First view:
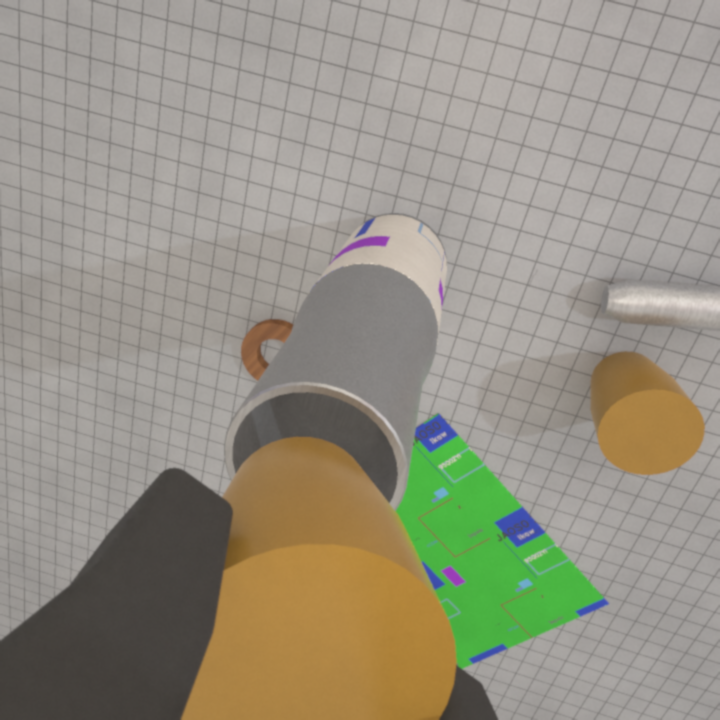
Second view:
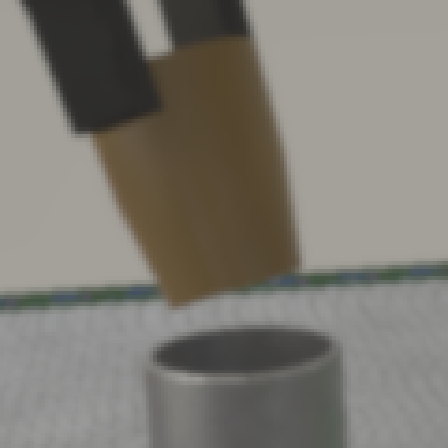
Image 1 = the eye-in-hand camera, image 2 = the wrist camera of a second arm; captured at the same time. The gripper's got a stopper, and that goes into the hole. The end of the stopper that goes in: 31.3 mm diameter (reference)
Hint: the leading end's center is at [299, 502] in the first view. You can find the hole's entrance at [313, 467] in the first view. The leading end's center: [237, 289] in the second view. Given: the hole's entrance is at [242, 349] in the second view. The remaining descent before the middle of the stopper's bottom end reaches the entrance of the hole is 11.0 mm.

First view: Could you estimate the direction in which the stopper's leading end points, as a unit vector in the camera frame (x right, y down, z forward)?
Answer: [-0.11, -0.25, 0.96]
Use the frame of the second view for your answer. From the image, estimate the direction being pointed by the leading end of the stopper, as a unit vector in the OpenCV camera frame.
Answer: [0.30, 0.95, 0.06]
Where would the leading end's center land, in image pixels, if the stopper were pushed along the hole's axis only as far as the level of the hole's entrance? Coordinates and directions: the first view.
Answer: [314, 466]
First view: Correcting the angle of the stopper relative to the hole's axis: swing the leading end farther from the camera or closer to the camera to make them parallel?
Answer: closer
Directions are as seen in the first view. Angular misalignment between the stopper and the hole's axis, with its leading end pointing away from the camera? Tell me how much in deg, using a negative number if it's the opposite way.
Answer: 15
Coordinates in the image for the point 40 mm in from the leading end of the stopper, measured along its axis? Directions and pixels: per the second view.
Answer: [166, 71]
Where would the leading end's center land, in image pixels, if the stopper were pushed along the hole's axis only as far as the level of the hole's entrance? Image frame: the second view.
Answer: [241, 349]
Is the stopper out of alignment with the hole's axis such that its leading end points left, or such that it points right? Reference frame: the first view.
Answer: left
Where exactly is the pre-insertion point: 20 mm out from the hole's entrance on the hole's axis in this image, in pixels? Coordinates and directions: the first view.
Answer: [284, 538]
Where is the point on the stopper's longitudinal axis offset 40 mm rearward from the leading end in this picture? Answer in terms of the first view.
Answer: [310, 673]
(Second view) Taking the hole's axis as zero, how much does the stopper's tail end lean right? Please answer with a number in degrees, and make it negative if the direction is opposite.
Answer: -14
